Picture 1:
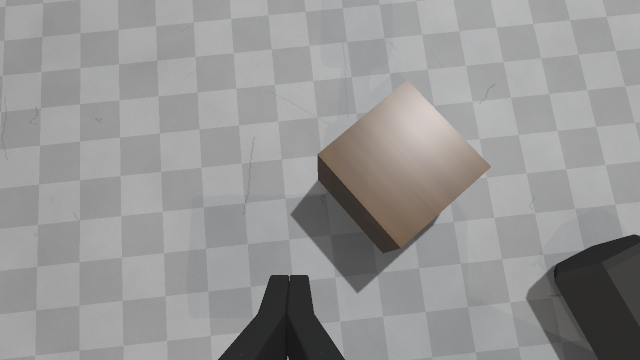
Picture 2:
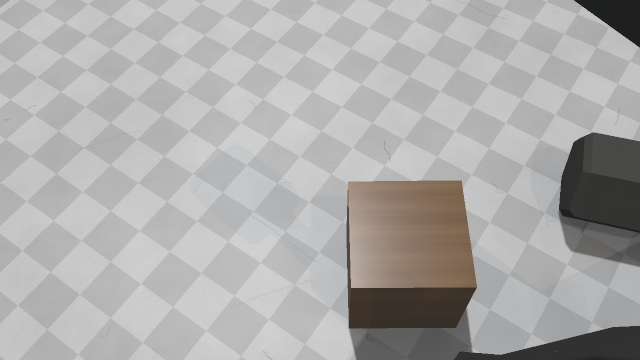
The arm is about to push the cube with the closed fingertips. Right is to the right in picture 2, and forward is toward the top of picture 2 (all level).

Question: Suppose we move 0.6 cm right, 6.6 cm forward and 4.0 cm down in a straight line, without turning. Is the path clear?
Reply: No
